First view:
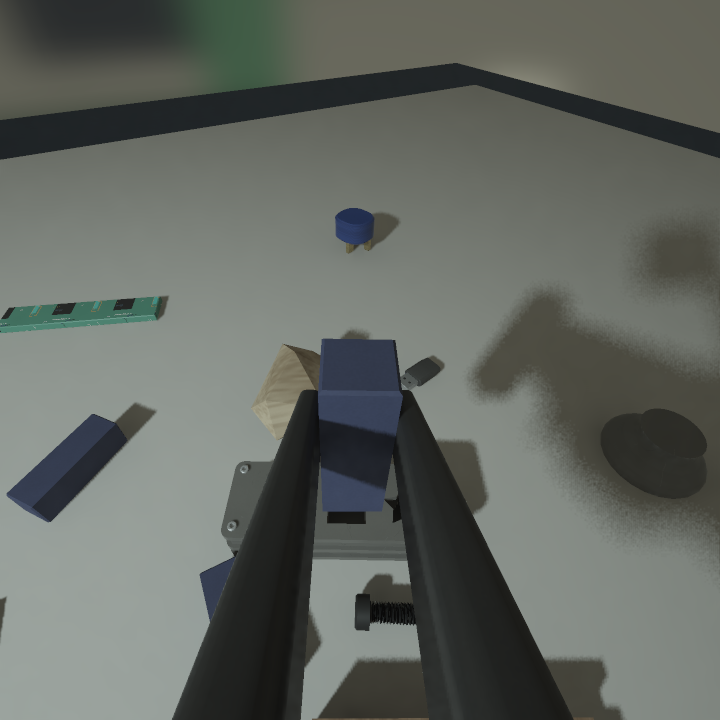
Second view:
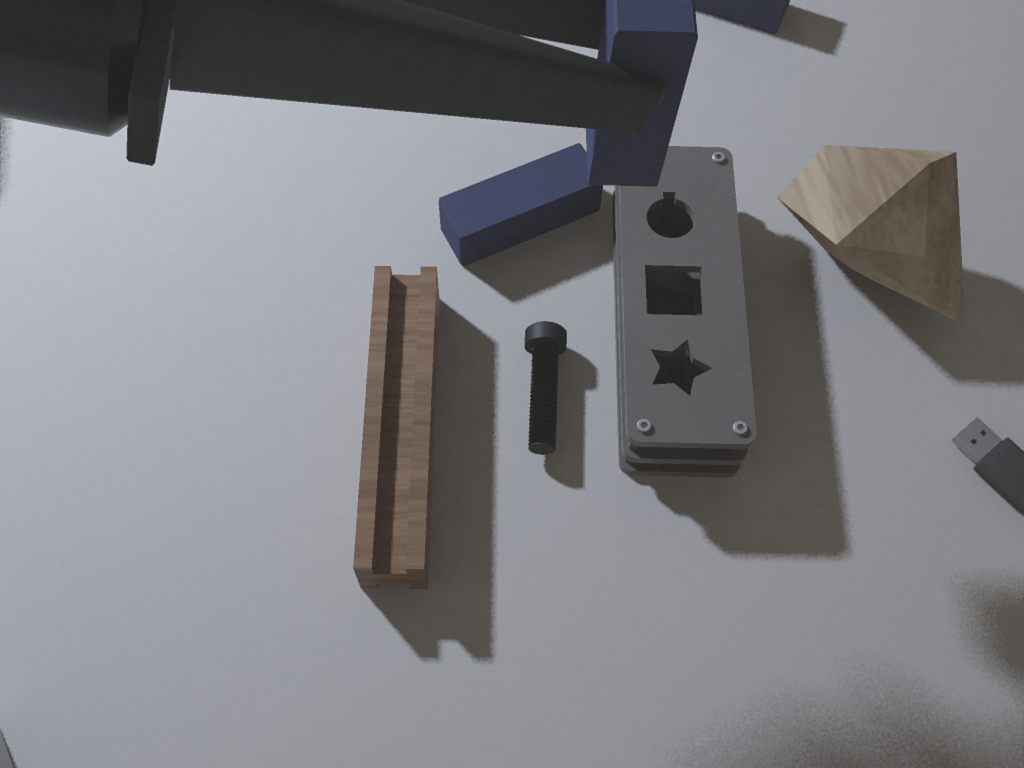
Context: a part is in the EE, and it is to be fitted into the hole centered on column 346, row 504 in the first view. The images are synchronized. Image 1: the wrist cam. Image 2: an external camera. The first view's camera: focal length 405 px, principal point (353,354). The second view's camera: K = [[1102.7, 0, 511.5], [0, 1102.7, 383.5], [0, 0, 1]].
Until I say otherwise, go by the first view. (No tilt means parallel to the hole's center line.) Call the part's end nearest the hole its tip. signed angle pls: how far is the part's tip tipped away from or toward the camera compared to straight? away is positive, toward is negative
-2°

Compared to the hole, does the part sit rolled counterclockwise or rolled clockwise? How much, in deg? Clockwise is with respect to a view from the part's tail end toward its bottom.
Counterclockwise, 1°

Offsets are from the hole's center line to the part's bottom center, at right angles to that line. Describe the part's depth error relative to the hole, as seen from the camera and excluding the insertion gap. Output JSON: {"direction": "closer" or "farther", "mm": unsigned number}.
{"direction": "closer", "mm": 27}

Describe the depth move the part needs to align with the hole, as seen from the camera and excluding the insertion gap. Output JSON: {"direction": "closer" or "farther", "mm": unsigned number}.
{"direction": "farther", "mm": 27}

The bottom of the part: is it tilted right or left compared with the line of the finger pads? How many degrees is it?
Left, 1°
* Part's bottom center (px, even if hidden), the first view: (351,485)
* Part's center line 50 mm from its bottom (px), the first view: (357,393)
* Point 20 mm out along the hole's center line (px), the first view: (347,487)
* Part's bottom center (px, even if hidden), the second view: (620,159)
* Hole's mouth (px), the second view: (674,290)
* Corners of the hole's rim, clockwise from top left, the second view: (644,265), (701,266), (704,315), (646,314)
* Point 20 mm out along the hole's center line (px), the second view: (683,258)
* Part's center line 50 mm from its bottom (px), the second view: (647,36)
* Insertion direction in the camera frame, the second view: [-0.01, 0.45, 0.89]
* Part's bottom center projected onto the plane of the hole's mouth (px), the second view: (599,293)
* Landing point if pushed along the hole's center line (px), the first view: (349,557)

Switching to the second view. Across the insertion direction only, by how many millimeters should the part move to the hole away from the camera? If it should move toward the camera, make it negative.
+8 mm

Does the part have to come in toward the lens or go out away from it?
out
